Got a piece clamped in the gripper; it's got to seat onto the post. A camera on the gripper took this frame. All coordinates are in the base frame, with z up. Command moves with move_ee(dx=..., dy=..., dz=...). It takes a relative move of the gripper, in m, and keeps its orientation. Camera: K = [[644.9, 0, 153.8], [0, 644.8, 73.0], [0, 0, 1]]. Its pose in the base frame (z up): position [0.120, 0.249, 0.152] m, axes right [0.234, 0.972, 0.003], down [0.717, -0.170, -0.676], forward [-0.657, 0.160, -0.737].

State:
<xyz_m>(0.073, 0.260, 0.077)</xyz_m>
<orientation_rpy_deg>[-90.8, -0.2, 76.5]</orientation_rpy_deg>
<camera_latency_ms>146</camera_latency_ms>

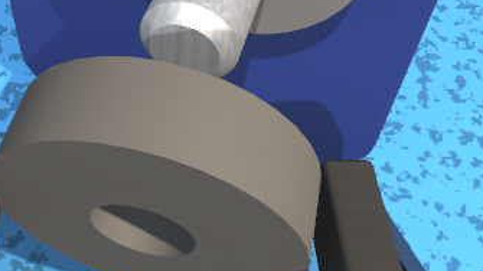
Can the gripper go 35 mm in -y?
move_ee(dx=0.000, dy=-0.035, dz=0.000)

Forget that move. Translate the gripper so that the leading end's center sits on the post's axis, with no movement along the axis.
move_ee(dx=0.000, dy=0.000, dz=0.015)
